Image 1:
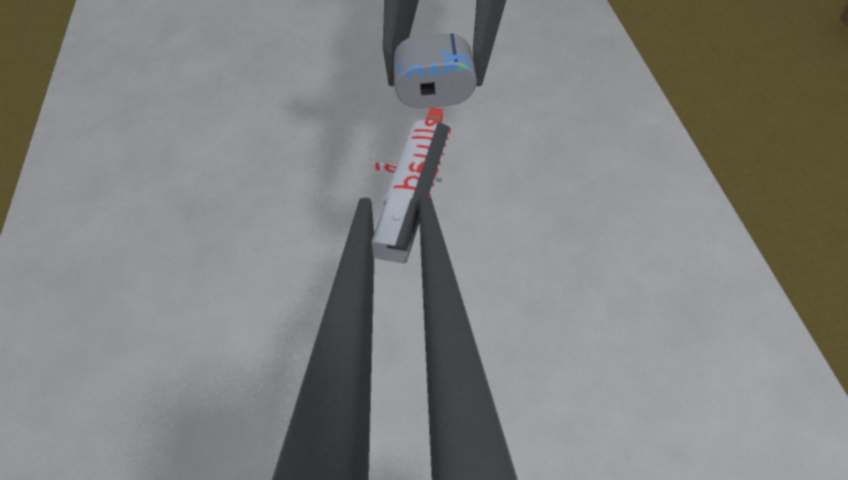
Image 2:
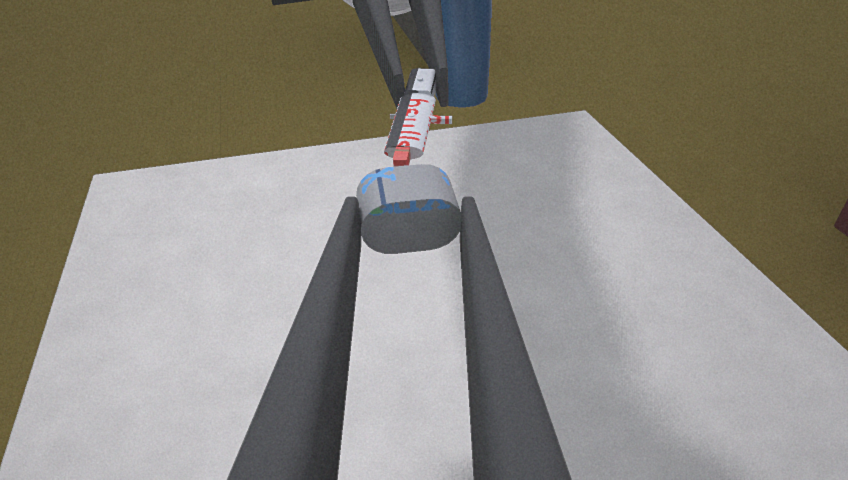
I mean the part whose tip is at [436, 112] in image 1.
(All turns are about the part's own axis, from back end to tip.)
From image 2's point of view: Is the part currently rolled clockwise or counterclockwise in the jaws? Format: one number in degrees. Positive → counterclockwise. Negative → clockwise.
-2

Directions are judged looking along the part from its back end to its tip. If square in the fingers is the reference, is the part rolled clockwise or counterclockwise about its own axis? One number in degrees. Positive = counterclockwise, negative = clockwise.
2

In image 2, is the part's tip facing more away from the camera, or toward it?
Toward

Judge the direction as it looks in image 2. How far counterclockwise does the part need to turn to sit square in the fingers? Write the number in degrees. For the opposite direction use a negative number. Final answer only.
2
